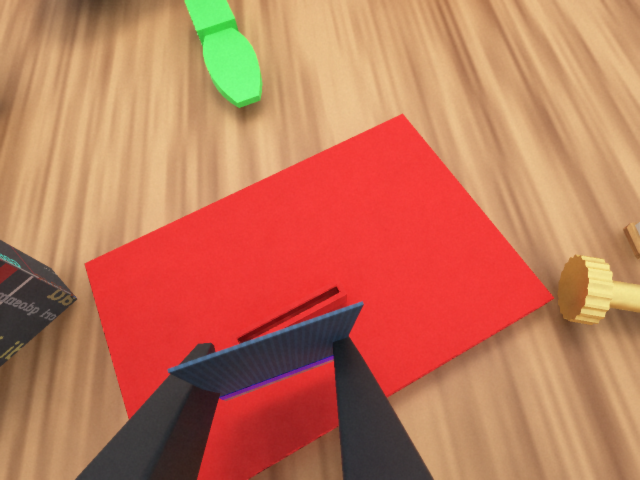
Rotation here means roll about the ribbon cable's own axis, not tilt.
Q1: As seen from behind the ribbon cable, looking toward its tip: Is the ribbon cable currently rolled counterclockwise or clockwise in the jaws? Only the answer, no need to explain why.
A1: counterclockwise
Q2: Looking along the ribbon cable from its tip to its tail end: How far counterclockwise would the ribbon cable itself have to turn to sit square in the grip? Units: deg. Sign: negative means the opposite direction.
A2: 16
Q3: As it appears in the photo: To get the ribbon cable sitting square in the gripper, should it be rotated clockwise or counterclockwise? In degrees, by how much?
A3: clockwise, 16°
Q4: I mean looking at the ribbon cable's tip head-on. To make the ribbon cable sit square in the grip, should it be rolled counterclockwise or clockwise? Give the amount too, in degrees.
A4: counterclockwise, 16°
